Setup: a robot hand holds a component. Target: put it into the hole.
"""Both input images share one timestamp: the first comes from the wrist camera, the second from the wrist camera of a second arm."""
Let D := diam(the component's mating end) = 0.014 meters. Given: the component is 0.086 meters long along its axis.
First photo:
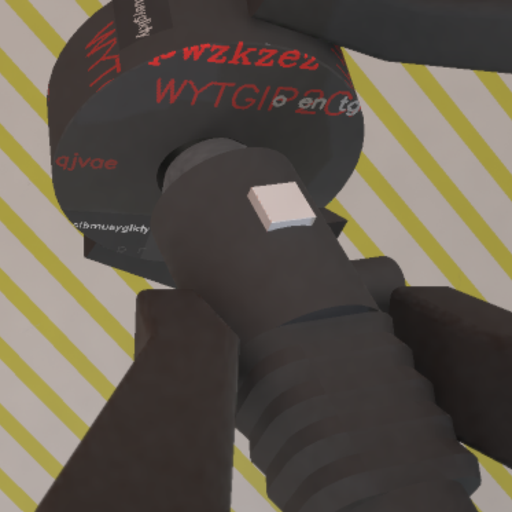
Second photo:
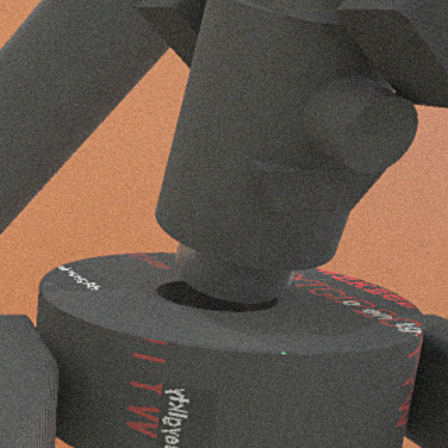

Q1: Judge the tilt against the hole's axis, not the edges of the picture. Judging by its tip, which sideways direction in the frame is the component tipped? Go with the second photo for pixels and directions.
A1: Left
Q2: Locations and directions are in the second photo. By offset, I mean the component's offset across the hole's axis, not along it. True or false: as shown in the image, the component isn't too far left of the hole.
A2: True
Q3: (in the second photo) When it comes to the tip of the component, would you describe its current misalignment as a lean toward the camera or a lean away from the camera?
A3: Away
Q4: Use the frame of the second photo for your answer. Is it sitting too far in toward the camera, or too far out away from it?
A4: Too far out away from it
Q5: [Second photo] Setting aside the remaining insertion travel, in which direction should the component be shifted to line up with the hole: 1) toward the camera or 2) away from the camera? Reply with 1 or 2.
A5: 1
